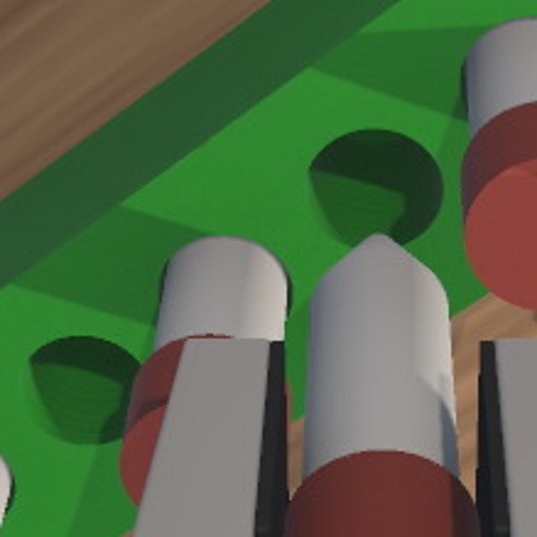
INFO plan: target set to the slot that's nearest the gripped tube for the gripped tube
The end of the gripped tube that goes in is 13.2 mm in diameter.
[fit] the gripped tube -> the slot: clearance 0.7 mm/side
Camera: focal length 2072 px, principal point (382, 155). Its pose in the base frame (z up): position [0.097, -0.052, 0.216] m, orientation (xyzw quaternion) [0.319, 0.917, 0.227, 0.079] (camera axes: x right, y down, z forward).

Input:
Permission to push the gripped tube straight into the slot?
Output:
Yes. It's lined up and straight, so guide it straight in.
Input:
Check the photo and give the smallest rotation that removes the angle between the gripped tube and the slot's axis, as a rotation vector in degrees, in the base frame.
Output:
[0, 0, 0]
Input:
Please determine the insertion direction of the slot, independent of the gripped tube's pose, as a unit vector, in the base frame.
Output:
[0.00, 0.00, -1.00]
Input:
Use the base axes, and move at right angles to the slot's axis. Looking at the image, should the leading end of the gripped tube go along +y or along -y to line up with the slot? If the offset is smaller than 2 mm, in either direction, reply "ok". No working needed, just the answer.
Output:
ok
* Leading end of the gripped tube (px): (378, 248)
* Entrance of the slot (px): (374, 190)
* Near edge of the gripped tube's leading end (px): (378, 233)
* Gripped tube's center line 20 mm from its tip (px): (379, 358)
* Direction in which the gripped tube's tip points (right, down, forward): [-0.01, -0.47, 0.88]
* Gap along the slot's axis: 11.1 mm
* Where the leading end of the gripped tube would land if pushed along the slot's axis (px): (378, 194)
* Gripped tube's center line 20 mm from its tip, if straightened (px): (377, 358)
